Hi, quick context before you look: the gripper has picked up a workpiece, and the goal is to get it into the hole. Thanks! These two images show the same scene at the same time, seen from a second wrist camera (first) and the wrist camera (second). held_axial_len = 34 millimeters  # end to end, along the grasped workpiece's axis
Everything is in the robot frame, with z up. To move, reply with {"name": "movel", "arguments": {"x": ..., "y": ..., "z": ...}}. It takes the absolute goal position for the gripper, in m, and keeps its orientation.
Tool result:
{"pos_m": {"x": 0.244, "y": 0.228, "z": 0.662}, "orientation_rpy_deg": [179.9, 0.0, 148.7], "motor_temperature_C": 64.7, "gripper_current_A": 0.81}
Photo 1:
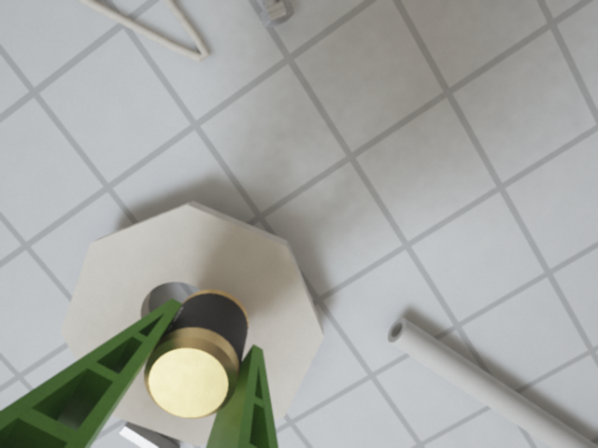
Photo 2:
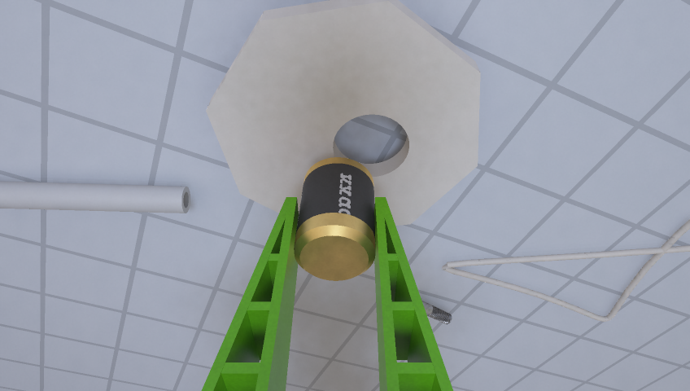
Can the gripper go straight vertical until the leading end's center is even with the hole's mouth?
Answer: {"name": "movel", "arguments": {"x": 0.244, "y": 0.228, "z": 0.655}}

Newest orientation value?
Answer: [179.9, 0.0, 148.7]
